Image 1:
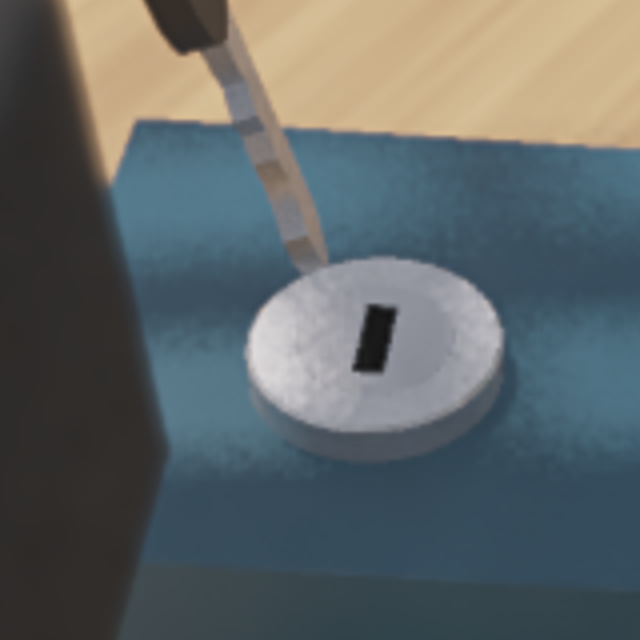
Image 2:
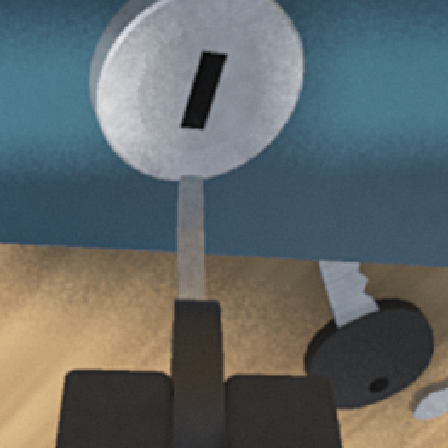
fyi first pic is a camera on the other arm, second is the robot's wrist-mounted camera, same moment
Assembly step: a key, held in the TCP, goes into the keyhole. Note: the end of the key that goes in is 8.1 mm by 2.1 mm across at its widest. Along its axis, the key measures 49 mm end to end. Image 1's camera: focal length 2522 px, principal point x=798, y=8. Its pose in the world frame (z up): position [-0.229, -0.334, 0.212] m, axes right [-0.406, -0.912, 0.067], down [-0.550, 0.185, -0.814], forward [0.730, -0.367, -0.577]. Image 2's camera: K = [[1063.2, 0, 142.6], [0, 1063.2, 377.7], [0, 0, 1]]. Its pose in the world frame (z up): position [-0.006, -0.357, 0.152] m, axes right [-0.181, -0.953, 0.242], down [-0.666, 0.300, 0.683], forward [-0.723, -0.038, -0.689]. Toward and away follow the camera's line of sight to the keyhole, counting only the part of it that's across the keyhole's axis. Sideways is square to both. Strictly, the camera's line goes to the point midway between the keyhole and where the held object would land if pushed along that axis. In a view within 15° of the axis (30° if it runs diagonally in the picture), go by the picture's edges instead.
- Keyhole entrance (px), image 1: x=375, y=339
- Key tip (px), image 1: x=315, y=261
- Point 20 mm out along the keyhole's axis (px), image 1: x=368, y=162
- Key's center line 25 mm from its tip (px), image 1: x=212, y=25
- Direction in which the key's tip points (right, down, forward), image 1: [0.21, 0.80, 0.56]
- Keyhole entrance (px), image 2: x=203, y=91
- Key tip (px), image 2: x=189, y=196
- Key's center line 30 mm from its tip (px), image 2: x=190, y=405
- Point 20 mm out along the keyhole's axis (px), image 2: x=265, y=201
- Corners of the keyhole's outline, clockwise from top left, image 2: x=202, y=50, x=228, y=53, x=204, y=130, x=179, y=127
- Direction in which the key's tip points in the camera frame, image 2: [0.03, -0.65, 0.76]
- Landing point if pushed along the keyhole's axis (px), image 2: x=156, y=127
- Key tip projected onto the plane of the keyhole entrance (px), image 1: x=321, y=373
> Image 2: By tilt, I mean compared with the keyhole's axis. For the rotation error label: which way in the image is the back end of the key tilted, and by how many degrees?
Left, 12°
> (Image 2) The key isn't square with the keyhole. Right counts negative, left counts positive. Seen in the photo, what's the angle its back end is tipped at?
12°
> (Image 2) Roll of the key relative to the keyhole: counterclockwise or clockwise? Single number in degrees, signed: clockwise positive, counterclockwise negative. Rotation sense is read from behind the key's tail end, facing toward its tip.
-13
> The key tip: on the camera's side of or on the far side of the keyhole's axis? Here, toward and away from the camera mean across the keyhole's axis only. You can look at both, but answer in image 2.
Far side
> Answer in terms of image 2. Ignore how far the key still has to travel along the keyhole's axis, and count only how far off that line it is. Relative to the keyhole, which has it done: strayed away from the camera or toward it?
away
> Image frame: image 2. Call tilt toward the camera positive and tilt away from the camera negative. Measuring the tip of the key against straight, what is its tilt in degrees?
-10°
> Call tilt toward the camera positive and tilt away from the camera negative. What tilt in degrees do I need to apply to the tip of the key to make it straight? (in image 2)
+10°
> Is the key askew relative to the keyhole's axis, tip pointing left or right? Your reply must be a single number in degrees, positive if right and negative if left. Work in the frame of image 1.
16
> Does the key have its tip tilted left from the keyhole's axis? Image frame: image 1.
No
